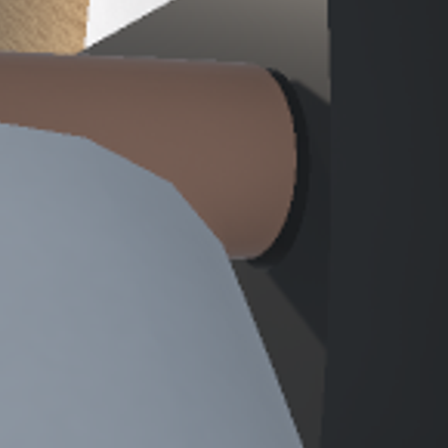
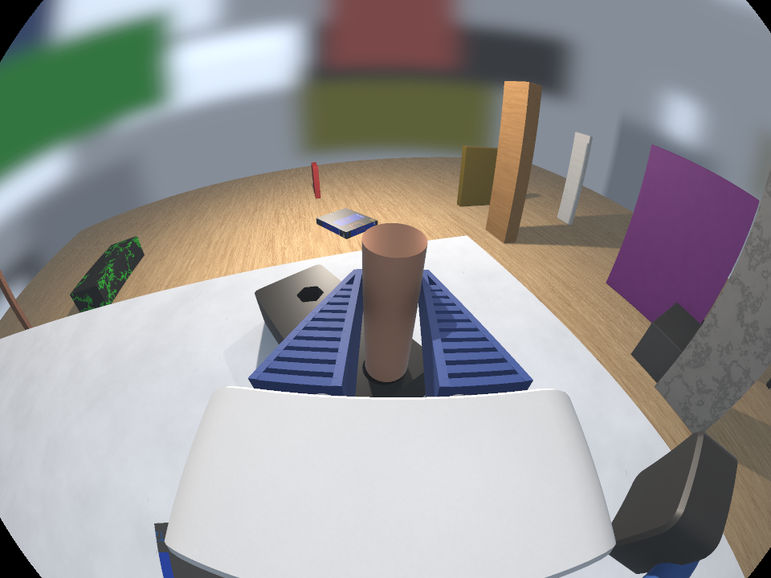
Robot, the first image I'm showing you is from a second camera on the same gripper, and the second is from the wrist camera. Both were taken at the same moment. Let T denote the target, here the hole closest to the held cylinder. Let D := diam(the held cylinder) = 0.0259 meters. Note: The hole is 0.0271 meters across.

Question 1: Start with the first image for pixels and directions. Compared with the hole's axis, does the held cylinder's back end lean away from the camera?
No
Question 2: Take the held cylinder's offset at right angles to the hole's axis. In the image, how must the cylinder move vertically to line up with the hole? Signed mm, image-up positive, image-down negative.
-1.0 mm
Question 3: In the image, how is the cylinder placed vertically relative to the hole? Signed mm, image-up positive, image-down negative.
+1.0 mm
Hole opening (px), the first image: (263, 169)
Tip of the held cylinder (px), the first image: (244, 160)
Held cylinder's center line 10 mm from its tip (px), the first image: (178, 159)
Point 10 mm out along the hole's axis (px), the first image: (196, 167)
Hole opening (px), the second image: (384, 367)
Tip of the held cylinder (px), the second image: (386, 363)
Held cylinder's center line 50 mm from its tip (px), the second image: (390, 306)
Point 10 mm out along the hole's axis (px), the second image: (383, 356)
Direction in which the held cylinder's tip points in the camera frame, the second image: [-0.06, 0.74, 0.67]
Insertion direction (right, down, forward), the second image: [-0.01, 0.80, 0.60]
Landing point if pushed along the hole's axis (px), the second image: (386, 367)
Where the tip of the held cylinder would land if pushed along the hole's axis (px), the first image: (266, 161)
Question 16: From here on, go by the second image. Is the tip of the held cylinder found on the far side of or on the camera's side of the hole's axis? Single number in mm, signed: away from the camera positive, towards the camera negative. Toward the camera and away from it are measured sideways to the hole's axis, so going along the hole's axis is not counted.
-0.1
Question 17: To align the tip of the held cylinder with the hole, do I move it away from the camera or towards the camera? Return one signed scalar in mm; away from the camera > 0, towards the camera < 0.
0.1
